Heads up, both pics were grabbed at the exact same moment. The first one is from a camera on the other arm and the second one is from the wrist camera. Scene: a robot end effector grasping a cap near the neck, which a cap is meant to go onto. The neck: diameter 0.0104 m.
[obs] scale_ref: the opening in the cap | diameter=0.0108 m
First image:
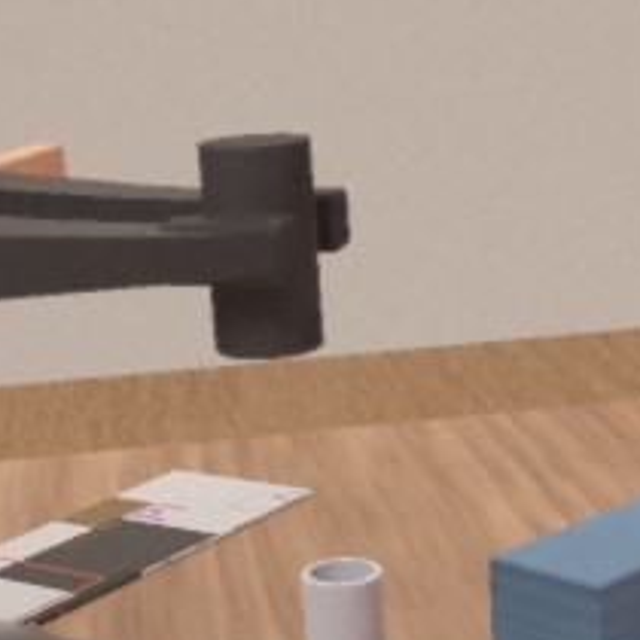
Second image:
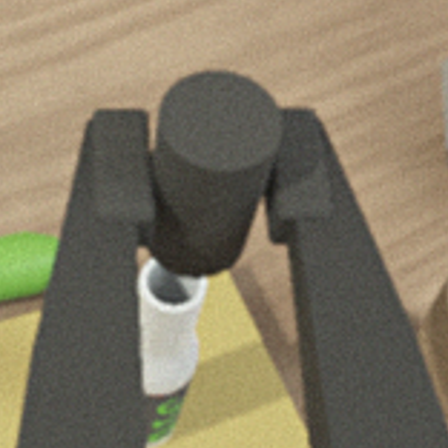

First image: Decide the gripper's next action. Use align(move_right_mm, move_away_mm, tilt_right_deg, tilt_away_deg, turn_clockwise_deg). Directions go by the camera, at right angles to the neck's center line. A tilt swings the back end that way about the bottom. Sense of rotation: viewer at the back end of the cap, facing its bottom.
align(7.0, -2.9, 0, 0, 0)
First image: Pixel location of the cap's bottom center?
[269, 347]
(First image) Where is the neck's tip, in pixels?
[341, 571]
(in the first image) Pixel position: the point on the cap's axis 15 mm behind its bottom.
[260, 226]
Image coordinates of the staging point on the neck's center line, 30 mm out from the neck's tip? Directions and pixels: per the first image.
[326, 340]
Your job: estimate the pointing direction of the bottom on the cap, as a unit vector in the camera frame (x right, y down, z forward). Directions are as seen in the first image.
[0.06, 0.94, 0.34]
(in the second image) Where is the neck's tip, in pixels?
[173, 281]
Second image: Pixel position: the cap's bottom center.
[194, 233]
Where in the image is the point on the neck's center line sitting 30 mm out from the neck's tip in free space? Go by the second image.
[195, 180]
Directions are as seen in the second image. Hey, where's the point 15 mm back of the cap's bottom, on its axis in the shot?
[209, 170]
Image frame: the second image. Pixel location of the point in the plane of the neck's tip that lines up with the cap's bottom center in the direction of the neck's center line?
[172, 325]
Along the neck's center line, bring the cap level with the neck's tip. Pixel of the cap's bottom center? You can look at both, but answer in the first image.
[287, 567]
